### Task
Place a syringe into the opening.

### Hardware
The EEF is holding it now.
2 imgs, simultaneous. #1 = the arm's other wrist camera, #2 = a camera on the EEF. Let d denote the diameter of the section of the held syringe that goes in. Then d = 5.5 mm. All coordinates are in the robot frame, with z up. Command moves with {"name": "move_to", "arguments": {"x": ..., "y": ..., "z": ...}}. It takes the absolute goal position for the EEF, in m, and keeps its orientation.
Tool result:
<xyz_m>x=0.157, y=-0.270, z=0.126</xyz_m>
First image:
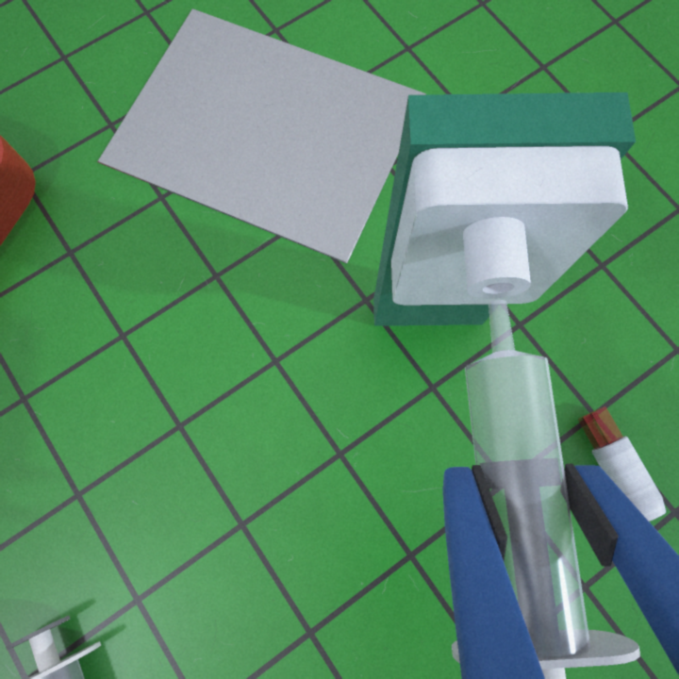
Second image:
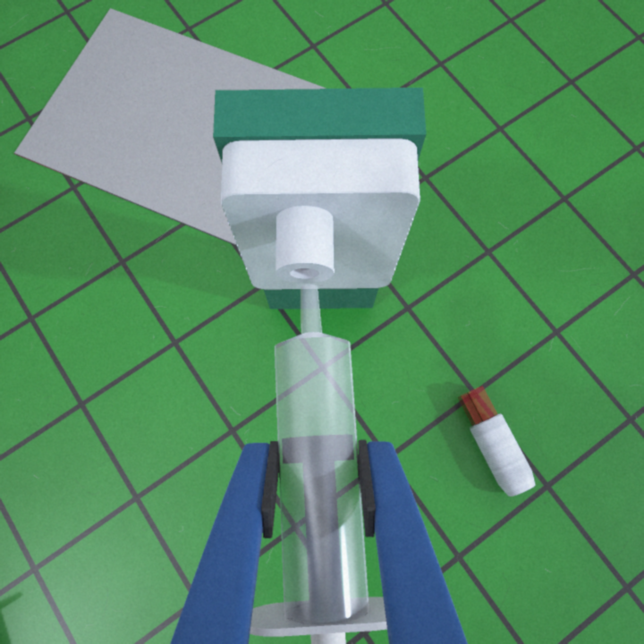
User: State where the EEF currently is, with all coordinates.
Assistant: x=0.157, y=-0.270, z=0.126

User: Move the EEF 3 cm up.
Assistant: {"name": "move_to", "arguments": {"x": 0.157, "y": -0.270, "z": 0.156}}
